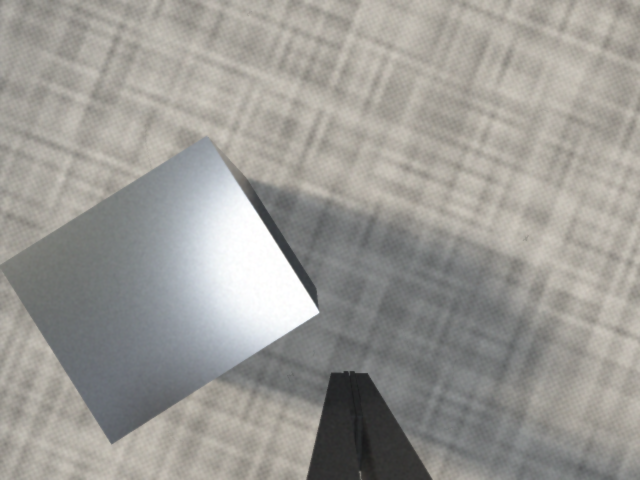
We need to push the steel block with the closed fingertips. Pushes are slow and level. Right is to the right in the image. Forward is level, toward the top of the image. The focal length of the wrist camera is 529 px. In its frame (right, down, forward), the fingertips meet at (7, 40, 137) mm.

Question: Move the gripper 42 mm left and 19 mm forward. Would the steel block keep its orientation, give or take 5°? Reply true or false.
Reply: false
